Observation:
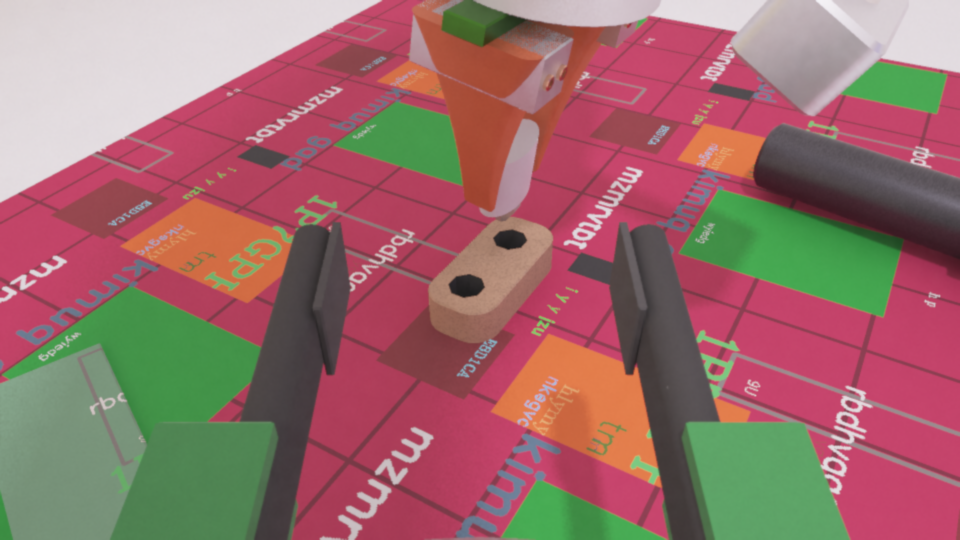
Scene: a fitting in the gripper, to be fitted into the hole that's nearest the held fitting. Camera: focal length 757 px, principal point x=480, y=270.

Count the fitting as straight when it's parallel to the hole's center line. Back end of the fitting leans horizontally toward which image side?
Right
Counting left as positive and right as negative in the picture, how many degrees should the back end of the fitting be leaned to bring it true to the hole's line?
6°
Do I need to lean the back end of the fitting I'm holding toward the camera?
No.
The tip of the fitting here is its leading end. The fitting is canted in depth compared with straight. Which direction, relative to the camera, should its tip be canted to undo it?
Toward the camera
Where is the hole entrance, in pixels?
x=510, y=239
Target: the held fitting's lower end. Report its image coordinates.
x=501, y=216
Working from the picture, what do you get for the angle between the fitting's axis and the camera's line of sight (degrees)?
46
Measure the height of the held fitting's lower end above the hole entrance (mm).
10
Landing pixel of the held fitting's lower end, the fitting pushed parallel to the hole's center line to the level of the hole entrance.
x=501, y=238
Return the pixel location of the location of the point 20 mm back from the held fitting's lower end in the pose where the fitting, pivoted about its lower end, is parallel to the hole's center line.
x=501, y=171
